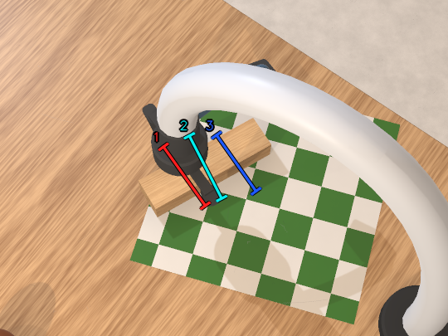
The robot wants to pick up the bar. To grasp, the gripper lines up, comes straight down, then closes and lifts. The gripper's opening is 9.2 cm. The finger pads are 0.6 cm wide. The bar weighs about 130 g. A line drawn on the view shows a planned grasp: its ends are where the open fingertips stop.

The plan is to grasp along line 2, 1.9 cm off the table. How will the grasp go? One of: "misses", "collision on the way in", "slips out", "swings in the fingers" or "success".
success
